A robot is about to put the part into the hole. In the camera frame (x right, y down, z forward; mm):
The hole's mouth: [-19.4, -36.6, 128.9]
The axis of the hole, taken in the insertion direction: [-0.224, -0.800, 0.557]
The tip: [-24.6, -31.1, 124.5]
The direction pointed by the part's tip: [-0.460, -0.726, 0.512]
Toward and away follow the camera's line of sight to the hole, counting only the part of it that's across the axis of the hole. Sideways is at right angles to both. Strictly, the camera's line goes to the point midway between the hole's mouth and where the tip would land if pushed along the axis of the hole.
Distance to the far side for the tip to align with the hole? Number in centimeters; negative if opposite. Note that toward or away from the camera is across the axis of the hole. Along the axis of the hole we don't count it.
0.06
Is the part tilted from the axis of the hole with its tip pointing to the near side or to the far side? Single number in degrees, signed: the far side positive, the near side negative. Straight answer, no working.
0
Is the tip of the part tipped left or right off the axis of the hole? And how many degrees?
14 deg left
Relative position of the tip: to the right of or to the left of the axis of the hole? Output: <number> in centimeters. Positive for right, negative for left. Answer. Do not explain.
-0.67
